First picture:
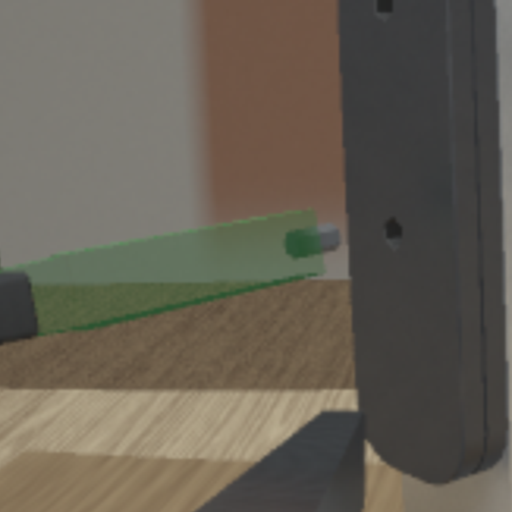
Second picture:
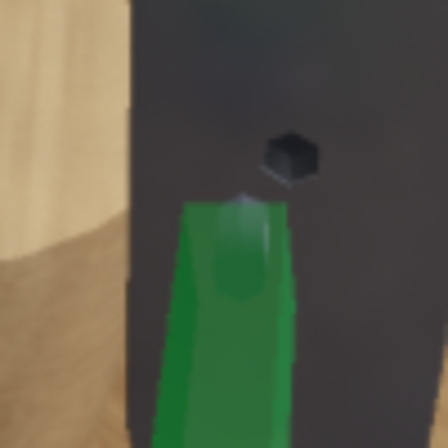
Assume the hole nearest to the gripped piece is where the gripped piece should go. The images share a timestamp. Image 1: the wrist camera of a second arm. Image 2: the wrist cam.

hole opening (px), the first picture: (393, 233)
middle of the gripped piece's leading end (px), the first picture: (334, 236)
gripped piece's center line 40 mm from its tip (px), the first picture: (98, 286)
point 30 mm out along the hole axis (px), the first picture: (226, 259)
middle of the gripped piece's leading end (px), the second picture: (244, 215)
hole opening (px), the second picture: (291, 158)
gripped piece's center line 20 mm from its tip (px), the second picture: (229, 386)
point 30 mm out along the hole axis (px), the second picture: (275, 393)
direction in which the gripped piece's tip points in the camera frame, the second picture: [-0.02, -0.77, 0.64]
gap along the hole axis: 9.0 mm
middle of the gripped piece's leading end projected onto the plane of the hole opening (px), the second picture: (250, 151)
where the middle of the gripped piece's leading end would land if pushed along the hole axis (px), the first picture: (380, 229)
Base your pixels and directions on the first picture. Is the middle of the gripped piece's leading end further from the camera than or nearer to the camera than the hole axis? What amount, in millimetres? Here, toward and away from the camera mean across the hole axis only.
further, 3.3 mm
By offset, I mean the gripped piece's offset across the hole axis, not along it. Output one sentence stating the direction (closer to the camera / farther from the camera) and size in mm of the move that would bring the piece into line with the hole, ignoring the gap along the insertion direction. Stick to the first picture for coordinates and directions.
Move it 3.3 mm closer to the camera.
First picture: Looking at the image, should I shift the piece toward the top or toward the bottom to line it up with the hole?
Shift it toward the bottom of the image.
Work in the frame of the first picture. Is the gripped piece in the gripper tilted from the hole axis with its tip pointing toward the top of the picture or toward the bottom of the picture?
up
